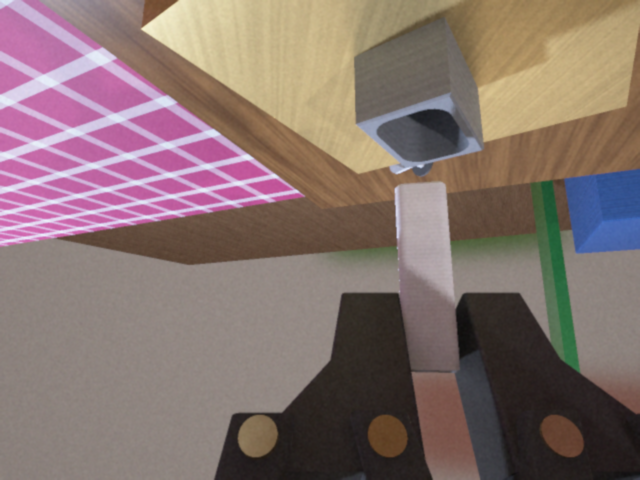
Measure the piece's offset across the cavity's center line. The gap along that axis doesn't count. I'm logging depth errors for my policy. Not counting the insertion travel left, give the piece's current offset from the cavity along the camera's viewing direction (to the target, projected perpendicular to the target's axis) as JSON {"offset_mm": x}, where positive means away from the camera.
{"offset_mm": -0.7}
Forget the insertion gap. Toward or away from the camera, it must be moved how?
Away from the camera
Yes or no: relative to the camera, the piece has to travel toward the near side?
No
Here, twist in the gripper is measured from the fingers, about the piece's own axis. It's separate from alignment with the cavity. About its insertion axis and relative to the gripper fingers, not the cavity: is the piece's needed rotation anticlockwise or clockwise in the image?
clockwise
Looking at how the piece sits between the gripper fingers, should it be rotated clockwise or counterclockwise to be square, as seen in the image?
Clockwise
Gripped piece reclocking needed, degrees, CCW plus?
-12°
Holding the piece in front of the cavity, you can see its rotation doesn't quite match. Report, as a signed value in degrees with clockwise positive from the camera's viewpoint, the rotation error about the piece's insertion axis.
+23 degrees
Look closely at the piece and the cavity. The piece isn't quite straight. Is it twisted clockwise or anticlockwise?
clockwise
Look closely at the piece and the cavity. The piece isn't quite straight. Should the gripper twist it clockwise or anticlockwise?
anticlockwise
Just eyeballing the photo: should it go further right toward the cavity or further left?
It should go further right.
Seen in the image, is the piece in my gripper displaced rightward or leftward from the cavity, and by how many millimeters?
Leftward, 1.7 mm
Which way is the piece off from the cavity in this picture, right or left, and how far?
Left, 1.7 mm
